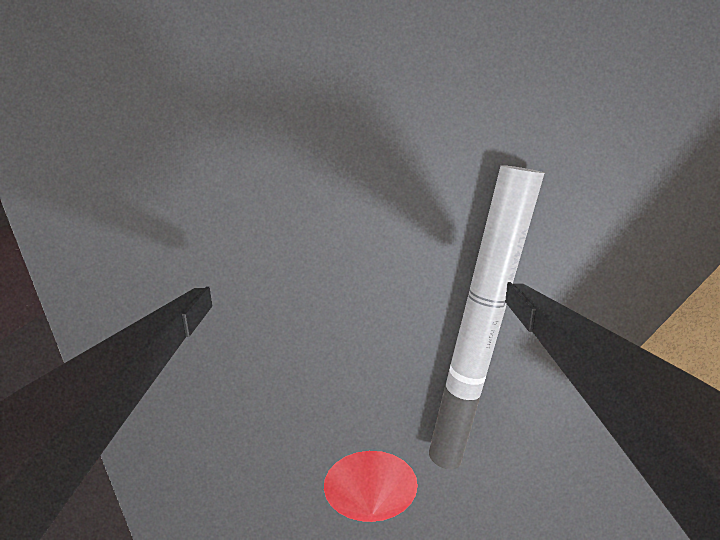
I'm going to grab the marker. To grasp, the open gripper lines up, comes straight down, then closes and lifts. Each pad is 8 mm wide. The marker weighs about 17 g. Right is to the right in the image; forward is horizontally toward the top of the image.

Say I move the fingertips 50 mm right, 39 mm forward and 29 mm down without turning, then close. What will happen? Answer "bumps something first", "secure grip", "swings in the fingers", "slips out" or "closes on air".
secure grip
